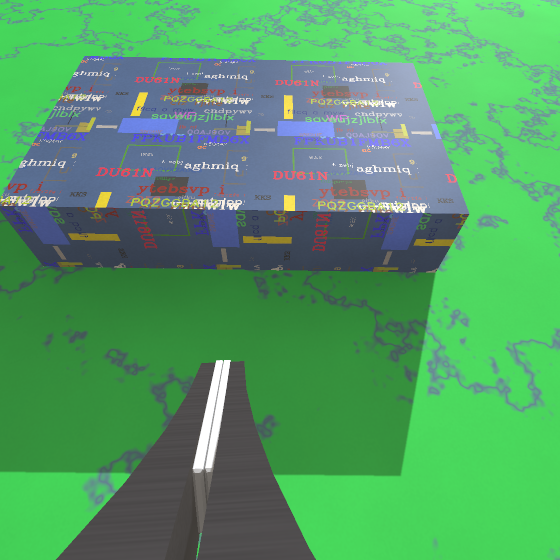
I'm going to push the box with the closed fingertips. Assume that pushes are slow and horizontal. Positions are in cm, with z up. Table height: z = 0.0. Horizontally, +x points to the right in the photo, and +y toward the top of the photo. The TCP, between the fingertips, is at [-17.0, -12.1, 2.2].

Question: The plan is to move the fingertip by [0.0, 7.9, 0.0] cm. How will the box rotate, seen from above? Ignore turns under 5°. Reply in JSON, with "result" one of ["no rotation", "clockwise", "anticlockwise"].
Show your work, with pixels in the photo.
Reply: The push goes from [224, 382] to [242, 174].
In the photo, it goes mostly up.
The center of mass is at [245, 155]. Projected to the push's height, it's at [244, 141].
The push's line passes through the center of mass.
Pushing up, through the center of mass, slides it with almost no turn.
Answer: {"result": "no rotation"}

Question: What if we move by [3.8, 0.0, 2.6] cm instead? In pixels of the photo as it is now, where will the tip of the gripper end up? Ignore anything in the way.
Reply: [406, 335]
